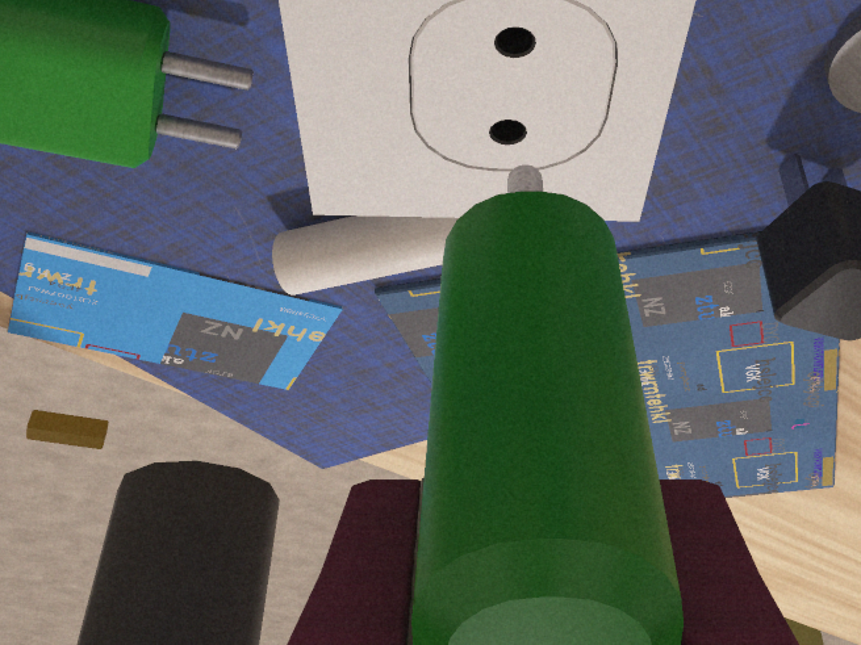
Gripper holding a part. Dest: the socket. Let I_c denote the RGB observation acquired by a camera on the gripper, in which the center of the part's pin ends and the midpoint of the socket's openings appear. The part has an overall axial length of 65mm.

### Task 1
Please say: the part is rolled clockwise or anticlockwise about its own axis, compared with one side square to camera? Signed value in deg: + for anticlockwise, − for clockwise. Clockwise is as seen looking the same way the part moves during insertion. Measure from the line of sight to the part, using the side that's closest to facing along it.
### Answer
-3
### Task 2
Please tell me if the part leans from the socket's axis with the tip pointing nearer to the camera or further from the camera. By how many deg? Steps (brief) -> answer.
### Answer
If it were straight, the part would be seen about 54° from end-on
It's seen about 35° from end-on
Its rear end leans 54 - 35 = 19° nearer to the camera, so its tip points further from the camera
So: Further, 19°
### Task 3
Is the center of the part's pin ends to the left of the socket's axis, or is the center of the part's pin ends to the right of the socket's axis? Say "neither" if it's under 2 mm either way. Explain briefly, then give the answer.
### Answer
Tip at (523, 239), socket at (511, 89)
Gap along the axis ≈ 27.7 mm
Pushed straight in, it lands at (518, 89)
Its miss has a component of 7.6 px to the right
Scale that way ≈ 6.67 px/mm
Offset = 7.6 / 6.67 = 1.1 mm
So: neither
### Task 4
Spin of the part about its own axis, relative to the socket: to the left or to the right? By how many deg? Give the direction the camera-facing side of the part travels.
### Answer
Left, 3°
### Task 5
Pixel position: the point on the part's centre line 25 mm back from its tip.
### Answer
(529, 372)
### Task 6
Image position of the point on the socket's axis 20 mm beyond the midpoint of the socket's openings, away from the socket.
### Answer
(514, 193)
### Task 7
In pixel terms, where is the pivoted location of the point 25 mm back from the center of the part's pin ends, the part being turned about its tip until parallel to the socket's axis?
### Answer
(529, 419)
